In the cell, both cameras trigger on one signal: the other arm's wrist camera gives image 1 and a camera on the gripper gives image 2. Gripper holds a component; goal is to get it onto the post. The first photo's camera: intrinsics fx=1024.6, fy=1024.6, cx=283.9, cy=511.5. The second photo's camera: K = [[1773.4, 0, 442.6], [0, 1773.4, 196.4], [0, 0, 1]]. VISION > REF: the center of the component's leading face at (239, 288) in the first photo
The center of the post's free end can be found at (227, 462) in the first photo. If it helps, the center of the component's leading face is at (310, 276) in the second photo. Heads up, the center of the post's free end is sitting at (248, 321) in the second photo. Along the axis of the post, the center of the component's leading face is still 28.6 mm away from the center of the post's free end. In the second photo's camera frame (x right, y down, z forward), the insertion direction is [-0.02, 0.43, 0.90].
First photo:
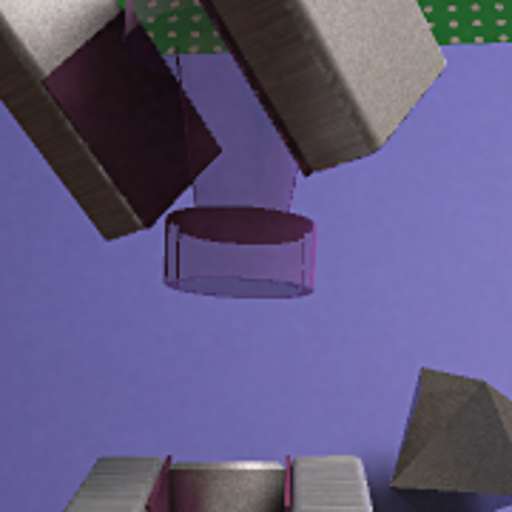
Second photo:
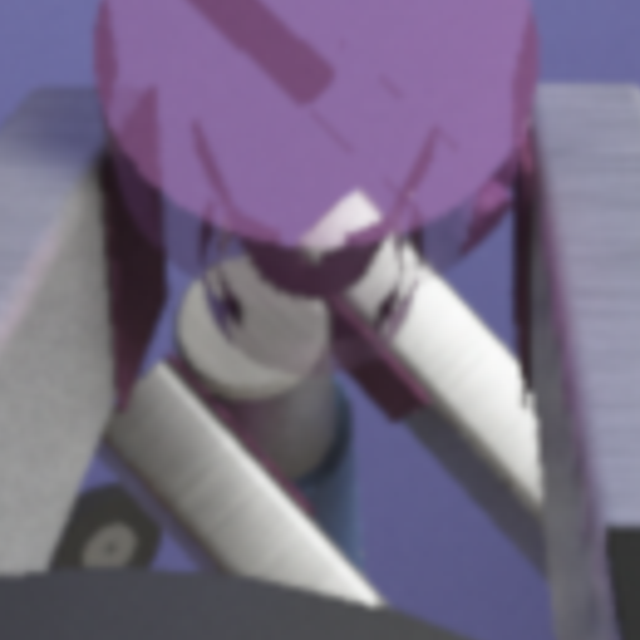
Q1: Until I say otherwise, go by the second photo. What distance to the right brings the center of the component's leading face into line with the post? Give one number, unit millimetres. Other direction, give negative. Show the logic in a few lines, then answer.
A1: Leading end at (310, 276), post at (248, 321)
Gap along the axis ≈ 28.6 mm
Pushed straight on, it lands at (320, 362)
Its miss has a component of 64.3 px to the right
Scale that way ≈ 7.64 px/mm
Offset = 64.3 / 7.64 = 8.4 mm
Answer: -8.4

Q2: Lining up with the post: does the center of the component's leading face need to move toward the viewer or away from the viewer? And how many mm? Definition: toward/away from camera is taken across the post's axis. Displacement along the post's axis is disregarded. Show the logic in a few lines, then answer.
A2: The second photo: leading end at (310, 276), post at (248, 321)
The first photo: leading end at (239, 288), post at (227, 462)
Let g be the gap along the axis, d the offset away from the second photo's camera, and s the offset to the right in the second photo
s ≈ 8.4 mm
In the second photo it looks 3.6 mm out along the axis: 0.38 g + 0.92 d - 0.04 s = 3.6
In the first photo it looks 28.7 mm out along the axis: 1.0 g - 0.01 d = 28.7
Solving: g = 28.6 mm, d = -7.5 mm
Answer: away, 7.5 mm
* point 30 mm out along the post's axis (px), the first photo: (226, 291)
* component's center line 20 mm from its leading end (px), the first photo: (244, 165)
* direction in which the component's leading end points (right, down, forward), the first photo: [-0.05, 1.00, 0.08]
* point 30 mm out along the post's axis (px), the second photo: (229, 226)
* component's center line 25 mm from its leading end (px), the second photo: (313, 180)
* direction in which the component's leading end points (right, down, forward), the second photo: [-0.08, 0.44, 0.89]
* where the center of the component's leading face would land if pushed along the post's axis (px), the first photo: (239, 462)
